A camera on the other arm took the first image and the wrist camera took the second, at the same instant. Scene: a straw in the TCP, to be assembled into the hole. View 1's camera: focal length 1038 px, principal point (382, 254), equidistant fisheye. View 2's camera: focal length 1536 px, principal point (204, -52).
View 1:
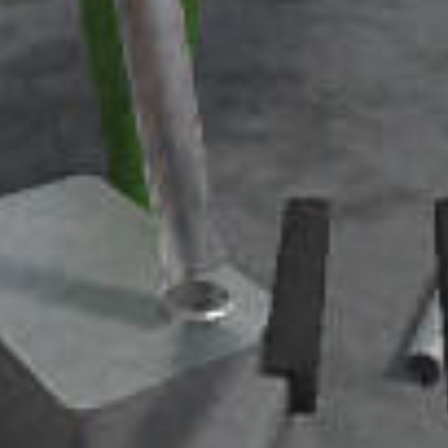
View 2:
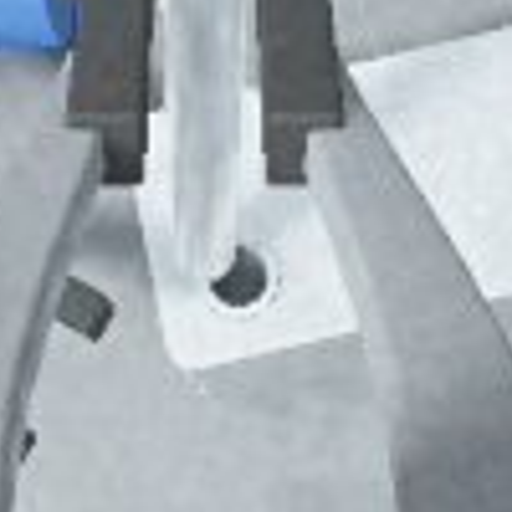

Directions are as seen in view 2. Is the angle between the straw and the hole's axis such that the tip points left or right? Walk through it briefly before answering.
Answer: Tip at (204, 251)
50 mm back along its center line: (204, 116)
If it were straight, that would be at (162, 164)
The difference has a component of 41.1 px right
At about 8.45 px/mm, that's 41.1 / 8.45 = 4.9 mm
Its back end leans asin(4.9 / 50) = 6° that way, so its tip points left
Final answer: Left
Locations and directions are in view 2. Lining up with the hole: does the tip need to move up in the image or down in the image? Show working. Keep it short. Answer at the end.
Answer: Tip at (204, 251), hole at (238, 276)
Gap along the axis ≈ 7.8 mm
Pushed straight in, it lands at (209, 262)
Its miss has a component of 15.4 px up in the image
Scale that way ≈ 6.64 px/mm
Offset = 15.4 / 6.64 = 2.3 mm
Final answer: Down
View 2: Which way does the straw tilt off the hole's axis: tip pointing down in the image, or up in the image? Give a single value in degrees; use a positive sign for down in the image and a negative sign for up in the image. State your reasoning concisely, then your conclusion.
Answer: Tip at (204, 251)
50 mm back along its center line: (204, 116)
If it were straight, that would be at (162, 164)
The difference has a component of 48.4 px up in the image
At about 8.25 px/mm, that's 48.4 / 8.25 = 5.9 mm
Its back end leans asin(5.9 / 50) = 7° that way, so its tip points down in the image
Final answer: 7
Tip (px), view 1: (193, 266)
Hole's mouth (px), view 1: (197, 295)
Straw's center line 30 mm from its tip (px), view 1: (159, 69)
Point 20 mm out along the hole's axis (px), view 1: (195, 176)
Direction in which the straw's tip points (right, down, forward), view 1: [0.08, 0.89, 0.46]
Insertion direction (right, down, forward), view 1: [-0.07, 0.88, 0.48]
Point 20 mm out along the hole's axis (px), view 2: (227, 249)
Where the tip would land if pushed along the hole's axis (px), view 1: (194, 312)
